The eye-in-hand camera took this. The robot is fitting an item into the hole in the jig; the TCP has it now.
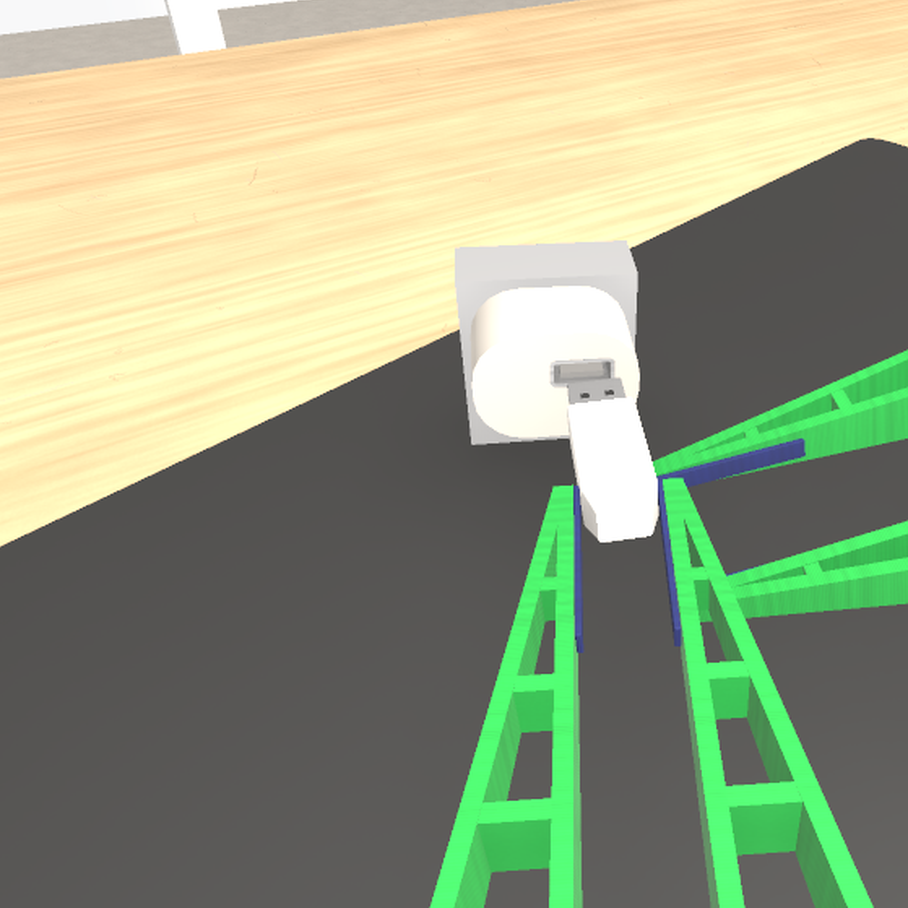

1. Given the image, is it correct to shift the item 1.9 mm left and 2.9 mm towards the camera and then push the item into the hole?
Not yet. Roll the item 4.1° clockwise, as seen from its back end. Then make that move, and push it straight in.
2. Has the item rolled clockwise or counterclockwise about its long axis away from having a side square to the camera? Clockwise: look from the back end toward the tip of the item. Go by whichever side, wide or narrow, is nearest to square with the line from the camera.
Clockwise
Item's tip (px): (594, 388)
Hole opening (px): (582, 372)
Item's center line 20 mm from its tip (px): (606, 441)
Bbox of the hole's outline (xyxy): [553, 361, 611, 384]
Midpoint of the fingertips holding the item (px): (618, 491)
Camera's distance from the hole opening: 20.0 cm
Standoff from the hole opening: 2.7 mm
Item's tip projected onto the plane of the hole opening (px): (593, 381)
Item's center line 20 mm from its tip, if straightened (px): (606, 444)
